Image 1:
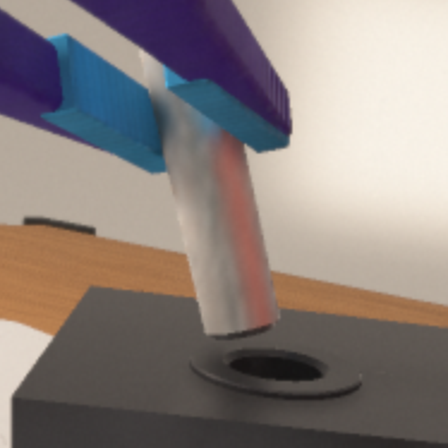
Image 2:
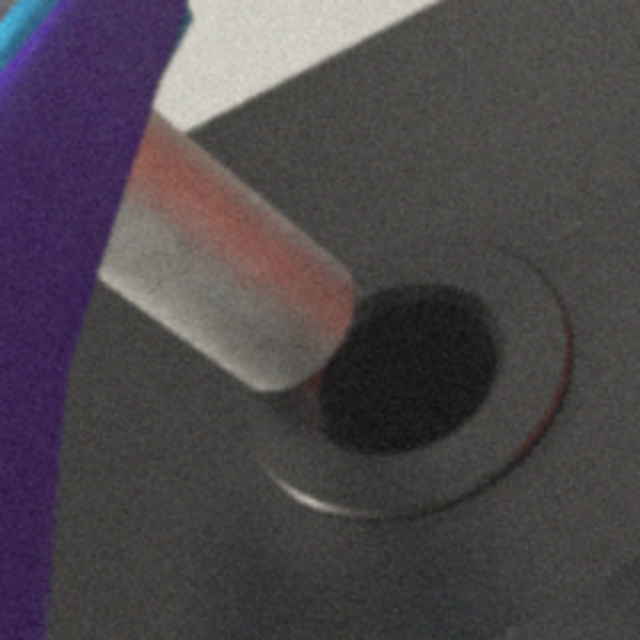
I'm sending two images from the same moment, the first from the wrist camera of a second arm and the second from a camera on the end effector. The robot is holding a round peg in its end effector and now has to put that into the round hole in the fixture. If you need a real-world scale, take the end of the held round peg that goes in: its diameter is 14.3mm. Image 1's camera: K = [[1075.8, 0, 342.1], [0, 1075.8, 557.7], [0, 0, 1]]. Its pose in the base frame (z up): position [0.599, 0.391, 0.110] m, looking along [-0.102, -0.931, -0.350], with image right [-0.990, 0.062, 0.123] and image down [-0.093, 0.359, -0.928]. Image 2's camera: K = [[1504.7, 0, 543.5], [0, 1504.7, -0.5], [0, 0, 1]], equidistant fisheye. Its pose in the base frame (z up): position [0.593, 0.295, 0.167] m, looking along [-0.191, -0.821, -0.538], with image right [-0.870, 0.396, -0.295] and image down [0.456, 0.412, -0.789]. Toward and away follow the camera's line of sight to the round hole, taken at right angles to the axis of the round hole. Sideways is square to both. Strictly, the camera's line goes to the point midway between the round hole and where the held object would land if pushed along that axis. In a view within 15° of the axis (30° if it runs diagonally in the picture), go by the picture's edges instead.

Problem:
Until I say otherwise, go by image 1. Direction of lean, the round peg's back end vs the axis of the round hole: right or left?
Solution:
Left
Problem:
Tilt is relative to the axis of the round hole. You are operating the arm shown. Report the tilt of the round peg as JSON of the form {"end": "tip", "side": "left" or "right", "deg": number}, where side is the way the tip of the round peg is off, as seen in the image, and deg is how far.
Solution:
{"end": "tip", "side": "right", "deg": 18}
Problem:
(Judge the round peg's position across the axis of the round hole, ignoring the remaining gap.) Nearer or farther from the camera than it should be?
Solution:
farther
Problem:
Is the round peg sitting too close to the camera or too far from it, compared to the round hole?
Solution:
Too far
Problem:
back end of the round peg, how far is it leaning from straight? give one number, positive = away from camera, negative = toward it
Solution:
+5°
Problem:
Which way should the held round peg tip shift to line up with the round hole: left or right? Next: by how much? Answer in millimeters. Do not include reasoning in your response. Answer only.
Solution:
6.5 mm right
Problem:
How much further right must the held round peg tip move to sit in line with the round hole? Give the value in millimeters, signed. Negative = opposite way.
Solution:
6.5
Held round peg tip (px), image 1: [244, 332]
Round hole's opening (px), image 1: [276, 364]
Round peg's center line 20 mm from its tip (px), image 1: [220, 223]
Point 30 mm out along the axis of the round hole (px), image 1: [294, 195]
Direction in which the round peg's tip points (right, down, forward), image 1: [0.18, 0.91, 0.37]
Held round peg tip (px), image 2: [304, 331]
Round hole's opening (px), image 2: [402, 366]
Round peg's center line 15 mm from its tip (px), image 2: [196, 248]
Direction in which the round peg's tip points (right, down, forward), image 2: [0.54, 0.61, 0.58]
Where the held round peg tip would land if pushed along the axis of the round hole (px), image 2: [318, 352]
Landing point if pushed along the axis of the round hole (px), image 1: [242, 350]
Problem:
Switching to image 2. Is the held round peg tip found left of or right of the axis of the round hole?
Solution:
Left
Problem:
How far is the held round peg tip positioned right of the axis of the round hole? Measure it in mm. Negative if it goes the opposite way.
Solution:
-6.2
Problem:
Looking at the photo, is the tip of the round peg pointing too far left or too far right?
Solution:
It's pointing too far right.
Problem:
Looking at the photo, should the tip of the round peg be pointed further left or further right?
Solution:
It should be pointed further left.
